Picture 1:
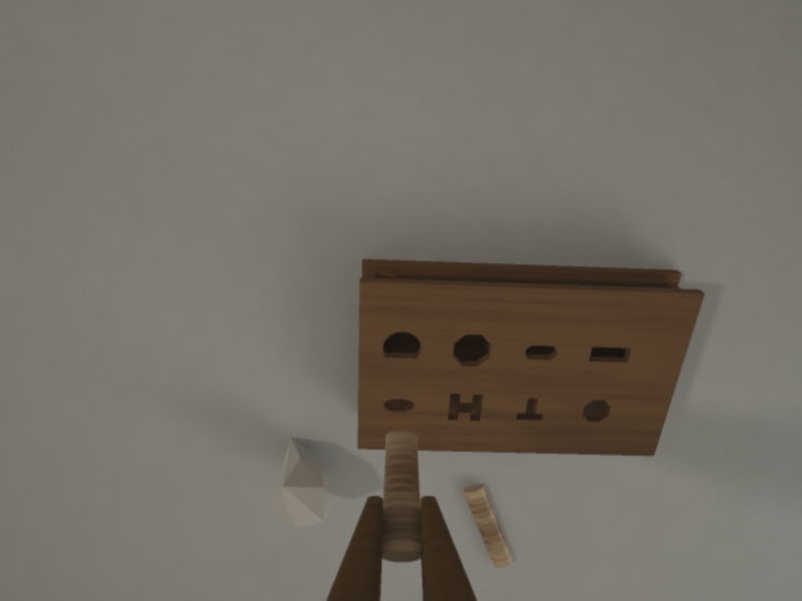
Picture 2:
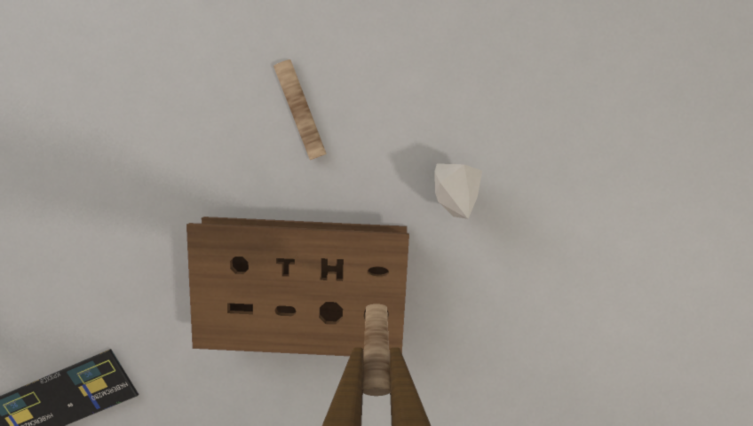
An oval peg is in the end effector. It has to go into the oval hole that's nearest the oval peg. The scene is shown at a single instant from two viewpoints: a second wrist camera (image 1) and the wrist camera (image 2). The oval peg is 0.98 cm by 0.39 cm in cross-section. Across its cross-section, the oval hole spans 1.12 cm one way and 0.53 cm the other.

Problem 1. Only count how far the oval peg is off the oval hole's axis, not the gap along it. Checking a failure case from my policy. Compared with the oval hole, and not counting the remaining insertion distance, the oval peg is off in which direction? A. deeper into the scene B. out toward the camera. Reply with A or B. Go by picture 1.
B
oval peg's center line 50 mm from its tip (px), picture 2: (376, 388)
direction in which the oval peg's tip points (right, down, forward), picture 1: [0.00, -0.32, 0.95]
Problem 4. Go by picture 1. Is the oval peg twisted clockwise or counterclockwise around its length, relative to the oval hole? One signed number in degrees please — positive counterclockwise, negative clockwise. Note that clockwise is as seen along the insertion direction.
2
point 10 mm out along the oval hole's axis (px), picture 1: (399, 423)
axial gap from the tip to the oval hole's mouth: 25.9 mm
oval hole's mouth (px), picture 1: (399, 405)
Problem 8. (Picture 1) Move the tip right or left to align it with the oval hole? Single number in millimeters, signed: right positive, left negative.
-0.7
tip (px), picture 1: (401, 434)
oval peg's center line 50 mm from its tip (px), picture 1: (401, 551)
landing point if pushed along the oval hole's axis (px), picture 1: (400, 387)
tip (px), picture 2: (376, 307)
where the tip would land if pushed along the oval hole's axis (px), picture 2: (377, 286)
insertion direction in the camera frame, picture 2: [0.02, -0.19, 0.98]
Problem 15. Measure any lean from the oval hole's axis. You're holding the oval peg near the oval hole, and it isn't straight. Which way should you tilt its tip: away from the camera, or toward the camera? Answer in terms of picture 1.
toward
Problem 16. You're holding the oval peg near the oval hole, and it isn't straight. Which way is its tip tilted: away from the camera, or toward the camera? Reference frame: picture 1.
away
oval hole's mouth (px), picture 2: (378, 271)
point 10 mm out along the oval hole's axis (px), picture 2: (378, 278)
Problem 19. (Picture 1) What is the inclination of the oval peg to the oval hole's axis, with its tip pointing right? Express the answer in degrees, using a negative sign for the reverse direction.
1
